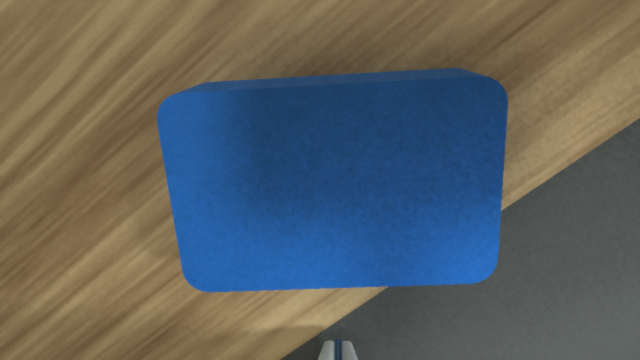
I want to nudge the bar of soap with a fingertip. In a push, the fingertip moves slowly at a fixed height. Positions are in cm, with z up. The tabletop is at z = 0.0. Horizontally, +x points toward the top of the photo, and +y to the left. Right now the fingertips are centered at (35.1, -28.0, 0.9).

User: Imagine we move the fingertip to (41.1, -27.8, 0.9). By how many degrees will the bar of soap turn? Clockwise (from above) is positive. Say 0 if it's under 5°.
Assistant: 0

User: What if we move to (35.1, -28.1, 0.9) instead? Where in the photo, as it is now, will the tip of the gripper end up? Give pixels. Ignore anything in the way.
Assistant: (340, 357)

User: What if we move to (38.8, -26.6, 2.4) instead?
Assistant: (288, 279)
